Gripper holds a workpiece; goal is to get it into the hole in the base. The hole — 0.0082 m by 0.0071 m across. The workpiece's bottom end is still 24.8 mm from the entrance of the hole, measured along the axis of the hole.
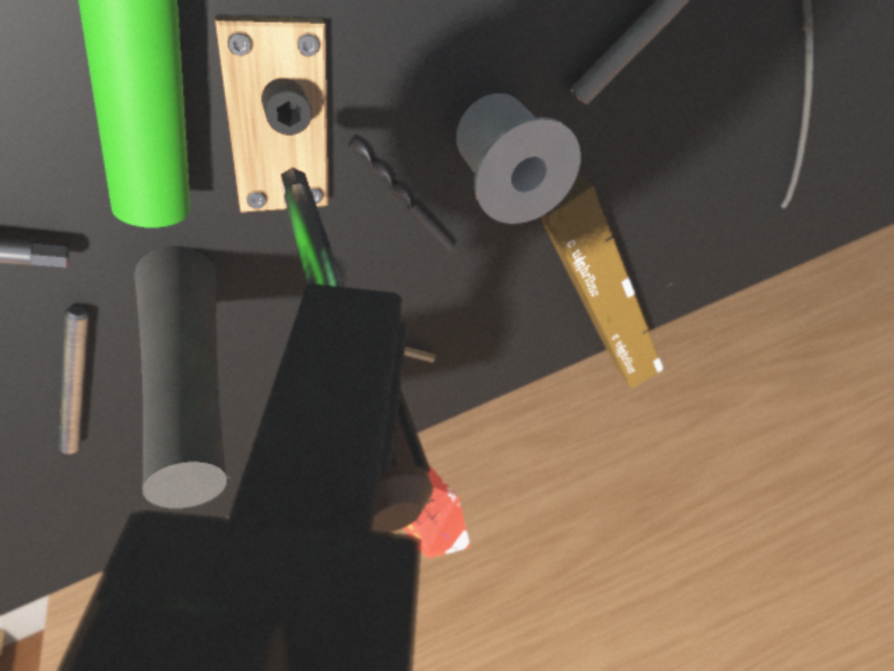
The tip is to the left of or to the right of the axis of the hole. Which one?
left
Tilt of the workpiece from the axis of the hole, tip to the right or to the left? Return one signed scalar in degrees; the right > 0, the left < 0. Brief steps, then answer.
Tip at (293, 178)
50 mm back along its center line: (326, 287)
If it were straight, that would be at (327, 287)
The difference has a component of 0.9 px to the left
At about 4.43 px/mm, that's 0.9 / 4.43 = 0.2 mm
Its rear end leans asin(0.2 / 50) = 0° that way
Final answer: 0
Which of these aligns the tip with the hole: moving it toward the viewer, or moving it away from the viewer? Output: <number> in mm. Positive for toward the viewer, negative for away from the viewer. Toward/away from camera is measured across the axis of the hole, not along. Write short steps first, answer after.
Tip at (293, 178), hole at (289, 114)
Gap along the axis ≈ 24.8 mm
Pushed straight in, it lands at (280, 139)
Its miss has a component of 22.0 px away from the viewer
Scale that way ≈ 3.17 px/mm
Offset = 22.0 / 3.17 = 6.9 mm
Final answer: 6.9
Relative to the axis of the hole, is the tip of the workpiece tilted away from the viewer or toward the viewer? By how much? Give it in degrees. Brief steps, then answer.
Tip at (293, 178)
50 mm back along its center line: (326, 287)
If it were straight, that would be at (327, 287)
The difference has a component of 0.1 px toward the viewer
At about 3.38 px/mm, that's 0.1 / 3.38 = 0.0 mm
Its rear end leans asin(0.0 / 50) = 0° that way
Final answer: 0°
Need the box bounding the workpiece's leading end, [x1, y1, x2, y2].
[282, 168, 303, 189]
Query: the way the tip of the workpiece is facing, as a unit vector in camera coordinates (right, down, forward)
[-0.32, -0.67, 0.66]
